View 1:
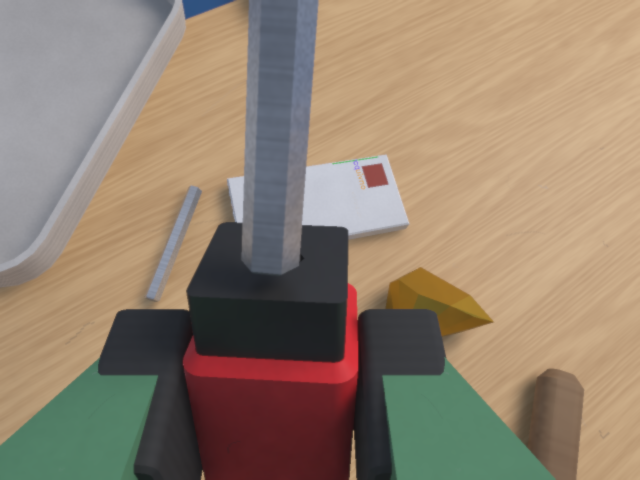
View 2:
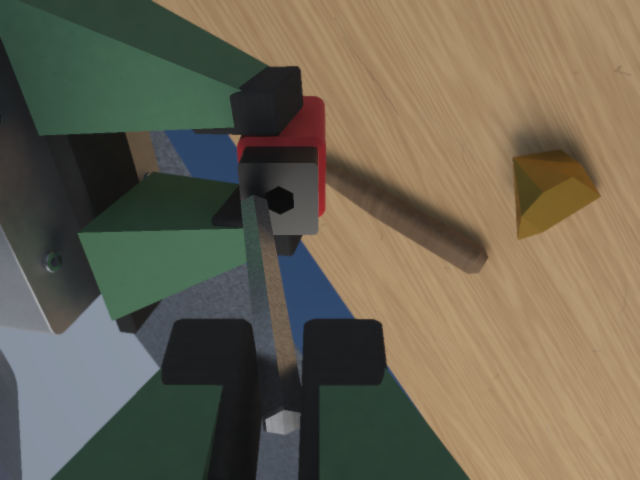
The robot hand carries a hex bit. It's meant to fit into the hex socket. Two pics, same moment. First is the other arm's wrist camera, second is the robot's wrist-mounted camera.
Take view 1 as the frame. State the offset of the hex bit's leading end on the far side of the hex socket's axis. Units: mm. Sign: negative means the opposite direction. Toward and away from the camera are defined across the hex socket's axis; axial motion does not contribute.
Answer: -5

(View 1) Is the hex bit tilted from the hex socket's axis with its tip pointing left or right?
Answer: left

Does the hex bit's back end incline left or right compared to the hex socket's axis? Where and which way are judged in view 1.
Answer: right

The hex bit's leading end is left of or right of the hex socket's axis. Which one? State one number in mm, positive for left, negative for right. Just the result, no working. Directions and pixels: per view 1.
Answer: 1

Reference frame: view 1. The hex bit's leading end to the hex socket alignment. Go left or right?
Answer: right

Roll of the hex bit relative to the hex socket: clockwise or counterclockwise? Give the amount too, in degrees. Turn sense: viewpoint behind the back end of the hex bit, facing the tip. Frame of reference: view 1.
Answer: 0°

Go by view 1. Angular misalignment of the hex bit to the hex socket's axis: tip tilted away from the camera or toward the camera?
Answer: toward

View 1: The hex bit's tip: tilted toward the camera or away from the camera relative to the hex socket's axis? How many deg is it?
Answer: 10° toward
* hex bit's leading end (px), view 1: (270, 266)
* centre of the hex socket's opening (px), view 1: (275, 257)
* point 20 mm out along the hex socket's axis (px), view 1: (267, 66)
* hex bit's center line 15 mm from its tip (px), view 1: (278, 109)
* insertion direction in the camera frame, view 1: [-0.01, 0.86, 0.51]
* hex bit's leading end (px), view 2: (254, 206)
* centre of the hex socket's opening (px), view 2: (279, 200)
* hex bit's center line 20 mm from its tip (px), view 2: (263, 273)
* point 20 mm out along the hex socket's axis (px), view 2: (270, 260)
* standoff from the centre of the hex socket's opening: 2 mm
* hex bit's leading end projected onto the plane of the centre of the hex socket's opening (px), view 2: (255, 201)
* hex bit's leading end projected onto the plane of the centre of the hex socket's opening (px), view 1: (270, 282)
